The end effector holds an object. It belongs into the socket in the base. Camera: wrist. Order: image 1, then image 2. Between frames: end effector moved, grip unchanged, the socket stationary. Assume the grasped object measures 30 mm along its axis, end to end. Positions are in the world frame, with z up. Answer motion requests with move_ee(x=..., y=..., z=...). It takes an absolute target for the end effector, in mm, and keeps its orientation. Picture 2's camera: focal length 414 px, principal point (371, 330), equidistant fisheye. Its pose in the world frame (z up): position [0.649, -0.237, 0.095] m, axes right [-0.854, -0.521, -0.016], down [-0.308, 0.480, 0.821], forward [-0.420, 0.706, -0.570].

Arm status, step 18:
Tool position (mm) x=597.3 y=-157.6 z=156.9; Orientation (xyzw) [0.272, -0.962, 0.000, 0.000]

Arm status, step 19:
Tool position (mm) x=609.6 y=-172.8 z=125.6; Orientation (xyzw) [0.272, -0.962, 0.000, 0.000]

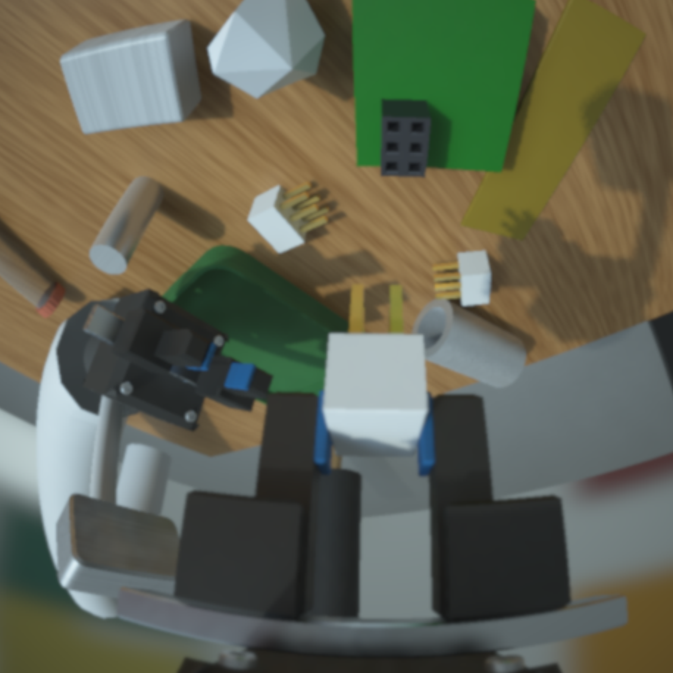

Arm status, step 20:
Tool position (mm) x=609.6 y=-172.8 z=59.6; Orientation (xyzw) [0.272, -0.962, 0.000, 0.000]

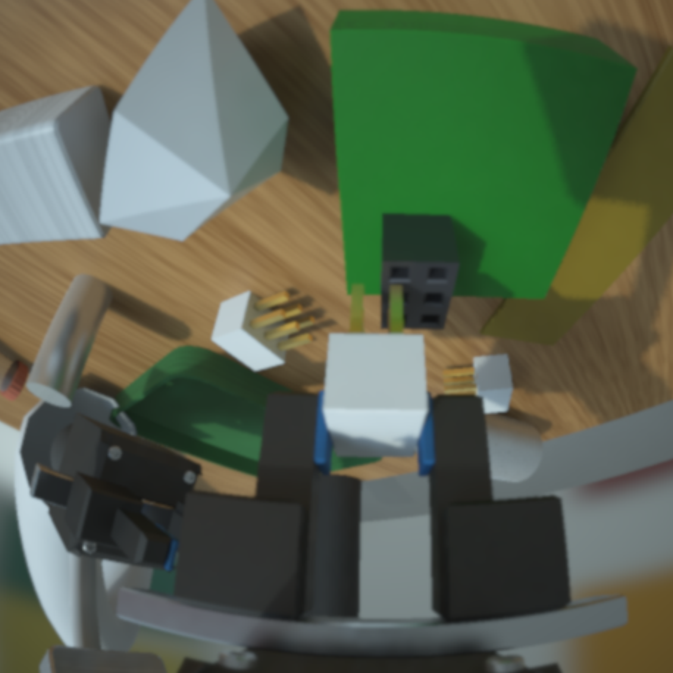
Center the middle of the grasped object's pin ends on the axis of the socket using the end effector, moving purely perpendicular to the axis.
move_ee(x=603.5, y=-179.9, z=59.6)
